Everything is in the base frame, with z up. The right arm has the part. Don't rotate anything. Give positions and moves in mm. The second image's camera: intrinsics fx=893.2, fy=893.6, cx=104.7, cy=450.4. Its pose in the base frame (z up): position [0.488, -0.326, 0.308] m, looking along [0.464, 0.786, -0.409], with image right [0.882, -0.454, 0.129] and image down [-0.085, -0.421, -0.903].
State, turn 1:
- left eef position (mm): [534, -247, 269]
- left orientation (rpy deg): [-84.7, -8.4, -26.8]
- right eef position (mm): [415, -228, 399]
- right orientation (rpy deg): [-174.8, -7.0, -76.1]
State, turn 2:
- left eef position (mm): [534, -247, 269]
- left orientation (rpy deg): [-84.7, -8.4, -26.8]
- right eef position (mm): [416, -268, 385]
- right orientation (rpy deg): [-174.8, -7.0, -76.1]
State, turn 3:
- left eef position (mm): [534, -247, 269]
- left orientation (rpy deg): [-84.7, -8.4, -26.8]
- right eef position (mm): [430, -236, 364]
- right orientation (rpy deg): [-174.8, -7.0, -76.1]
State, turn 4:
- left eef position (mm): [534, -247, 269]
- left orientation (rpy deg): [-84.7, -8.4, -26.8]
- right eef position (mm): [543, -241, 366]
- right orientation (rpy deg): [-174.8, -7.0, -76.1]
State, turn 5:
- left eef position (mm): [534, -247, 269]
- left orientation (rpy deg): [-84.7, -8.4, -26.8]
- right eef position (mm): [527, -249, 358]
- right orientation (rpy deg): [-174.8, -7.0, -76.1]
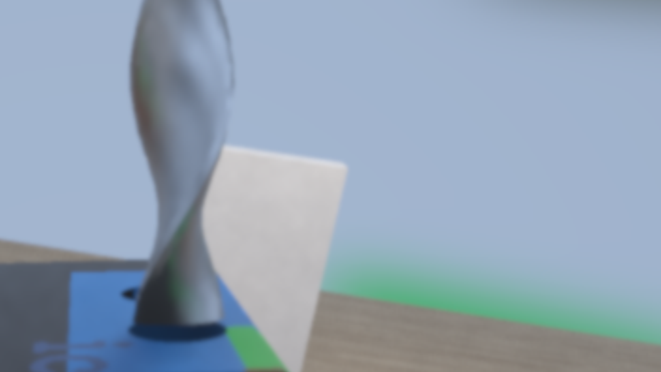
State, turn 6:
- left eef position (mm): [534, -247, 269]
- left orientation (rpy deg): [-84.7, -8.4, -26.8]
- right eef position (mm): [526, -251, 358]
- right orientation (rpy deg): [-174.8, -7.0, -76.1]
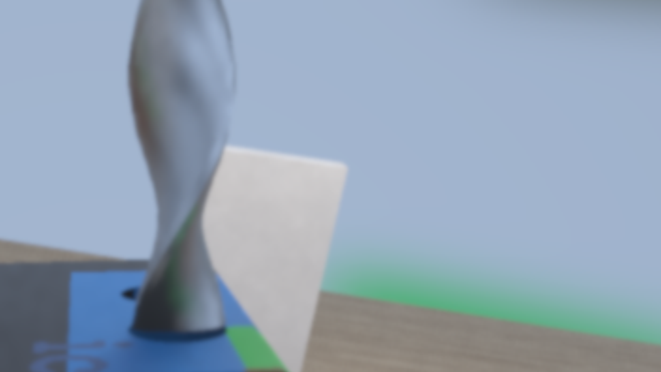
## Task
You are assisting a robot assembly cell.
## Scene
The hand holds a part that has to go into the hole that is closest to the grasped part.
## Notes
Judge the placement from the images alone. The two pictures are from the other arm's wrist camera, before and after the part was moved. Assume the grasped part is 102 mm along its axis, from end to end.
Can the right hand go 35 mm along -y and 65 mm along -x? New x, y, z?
[461, -286, 358]
